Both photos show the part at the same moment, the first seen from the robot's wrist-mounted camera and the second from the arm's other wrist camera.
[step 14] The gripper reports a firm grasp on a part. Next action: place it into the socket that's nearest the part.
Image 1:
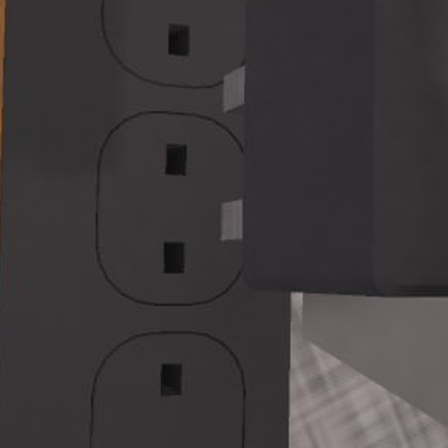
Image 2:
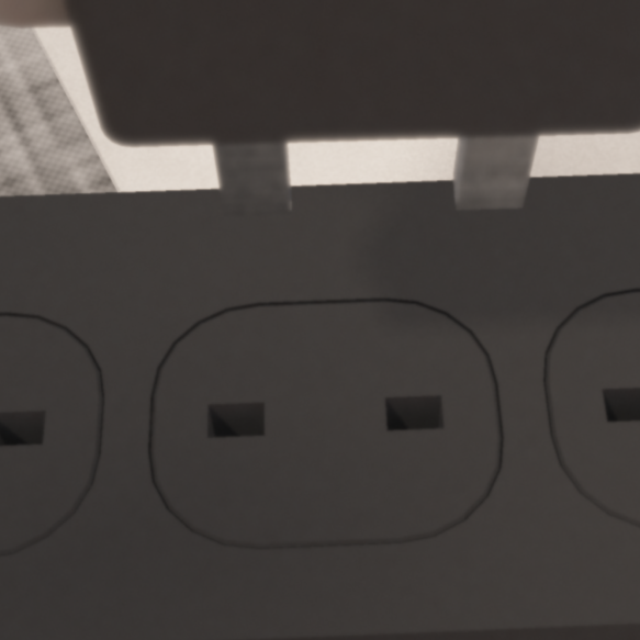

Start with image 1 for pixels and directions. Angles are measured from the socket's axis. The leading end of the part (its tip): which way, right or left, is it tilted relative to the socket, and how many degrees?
Left, 7°

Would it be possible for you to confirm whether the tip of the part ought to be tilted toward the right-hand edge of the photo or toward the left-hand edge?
It ought to be tilted toward the right-hand edge.

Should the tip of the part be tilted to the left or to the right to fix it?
The tip should be tilted to the right.

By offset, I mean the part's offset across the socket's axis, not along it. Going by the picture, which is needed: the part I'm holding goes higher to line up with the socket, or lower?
lower

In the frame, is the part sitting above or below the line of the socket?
Above
